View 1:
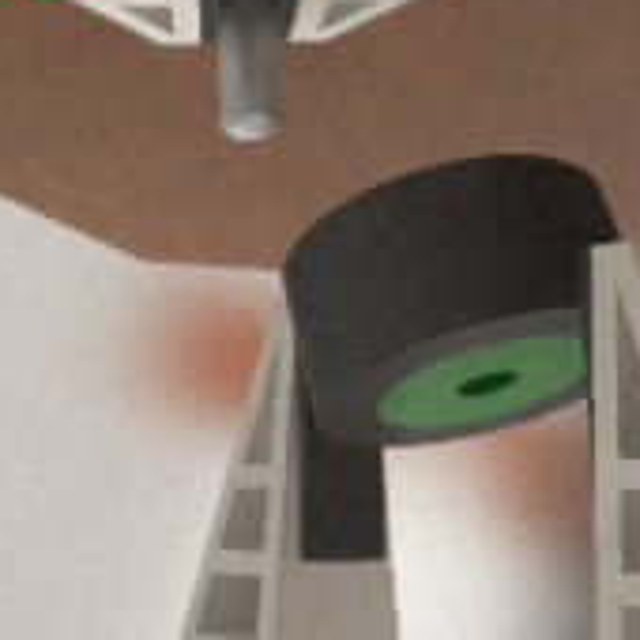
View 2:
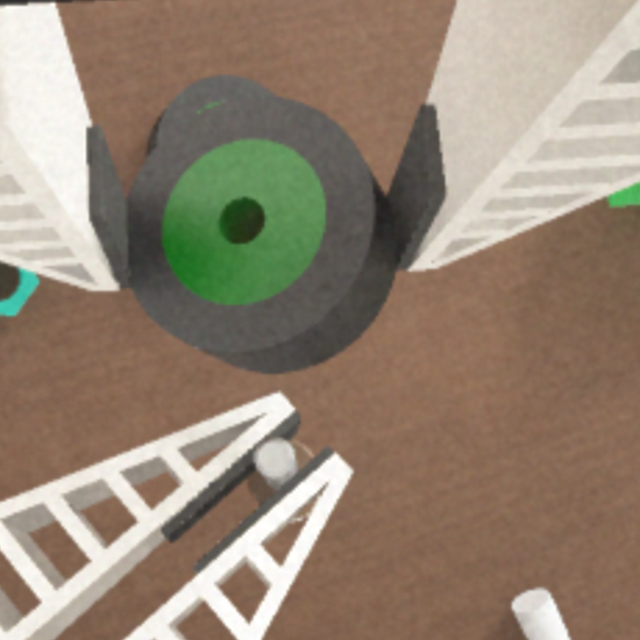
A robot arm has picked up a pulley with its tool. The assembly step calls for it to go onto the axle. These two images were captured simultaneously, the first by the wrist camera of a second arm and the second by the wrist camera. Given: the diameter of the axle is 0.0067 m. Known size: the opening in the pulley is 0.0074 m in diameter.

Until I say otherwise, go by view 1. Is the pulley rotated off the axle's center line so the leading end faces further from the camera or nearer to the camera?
further
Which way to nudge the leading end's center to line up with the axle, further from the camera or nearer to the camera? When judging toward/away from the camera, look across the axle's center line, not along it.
nearer
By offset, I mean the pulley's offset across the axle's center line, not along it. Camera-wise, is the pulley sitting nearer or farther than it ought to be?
farther
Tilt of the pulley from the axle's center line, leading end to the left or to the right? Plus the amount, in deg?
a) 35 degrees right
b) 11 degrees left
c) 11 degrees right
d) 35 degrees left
b
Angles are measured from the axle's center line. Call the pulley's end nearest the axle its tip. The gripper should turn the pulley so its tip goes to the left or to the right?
So the tip goes to the right.
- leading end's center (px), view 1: (439, 236)
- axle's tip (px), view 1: (251, 131)
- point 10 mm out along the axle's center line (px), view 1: (255, 221)
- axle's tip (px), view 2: (274, 456)
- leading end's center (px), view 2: (280, 256)
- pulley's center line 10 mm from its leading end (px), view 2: (261, 238)
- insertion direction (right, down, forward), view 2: [0.08, 0.24, 0.97]
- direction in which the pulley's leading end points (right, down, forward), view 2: [0.34, 0.22, 0.91]
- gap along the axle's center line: 6.4 mm
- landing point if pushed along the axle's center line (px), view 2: (281, 267)
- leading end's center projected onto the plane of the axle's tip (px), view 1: (434, 186)
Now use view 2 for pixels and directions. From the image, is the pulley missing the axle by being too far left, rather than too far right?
No
